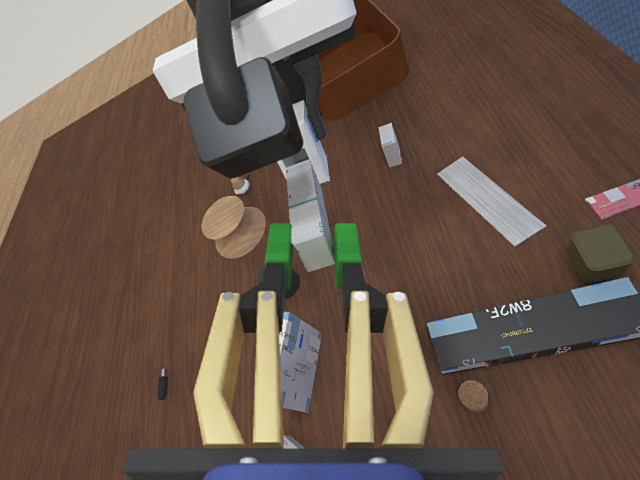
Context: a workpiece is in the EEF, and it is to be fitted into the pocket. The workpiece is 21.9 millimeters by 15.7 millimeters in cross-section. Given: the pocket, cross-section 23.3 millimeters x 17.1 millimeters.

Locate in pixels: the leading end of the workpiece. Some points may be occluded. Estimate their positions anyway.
[303, 177]
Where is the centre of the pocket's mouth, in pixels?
[299, 167]
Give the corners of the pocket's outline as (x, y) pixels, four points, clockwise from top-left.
[280, 156], [304, 147], [317, 177], [294, 185]
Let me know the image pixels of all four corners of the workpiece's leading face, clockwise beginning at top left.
[287, 167], [308, 160], [319, 186], [299, 193]
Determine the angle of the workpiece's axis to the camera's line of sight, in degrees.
31.2
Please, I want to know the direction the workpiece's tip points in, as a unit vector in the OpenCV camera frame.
[-0.10, -0.66, 0.74]
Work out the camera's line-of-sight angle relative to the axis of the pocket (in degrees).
28.9
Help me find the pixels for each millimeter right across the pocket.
1.5
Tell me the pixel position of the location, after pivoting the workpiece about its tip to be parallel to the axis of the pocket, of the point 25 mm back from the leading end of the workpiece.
[304, 199]
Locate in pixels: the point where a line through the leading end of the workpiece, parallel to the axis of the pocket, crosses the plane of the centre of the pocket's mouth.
[303, 165]
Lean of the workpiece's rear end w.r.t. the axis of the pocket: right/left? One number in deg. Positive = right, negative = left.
3.6
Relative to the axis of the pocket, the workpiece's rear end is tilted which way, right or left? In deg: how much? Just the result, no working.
3.6° right
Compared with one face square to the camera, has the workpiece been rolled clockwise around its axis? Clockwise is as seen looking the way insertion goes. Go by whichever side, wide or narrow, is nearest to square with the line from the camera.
no
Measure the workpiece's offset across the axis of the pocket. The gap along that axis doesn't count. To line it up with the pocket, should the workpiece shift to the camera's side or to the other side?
the other side
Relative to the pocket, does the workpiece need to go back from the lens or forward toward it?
Back from the lens, 1 mm.
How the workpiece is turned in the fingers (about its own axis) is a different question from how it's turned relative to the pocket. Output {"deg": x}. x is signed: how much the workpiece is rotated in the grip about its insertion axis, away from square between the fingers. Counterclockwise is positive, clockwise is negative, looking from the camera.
{"deg": 19.2}
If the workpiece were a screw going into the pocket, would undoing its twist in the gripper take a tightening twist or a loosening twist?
It would take a tightening twist of 19.2 degrees.
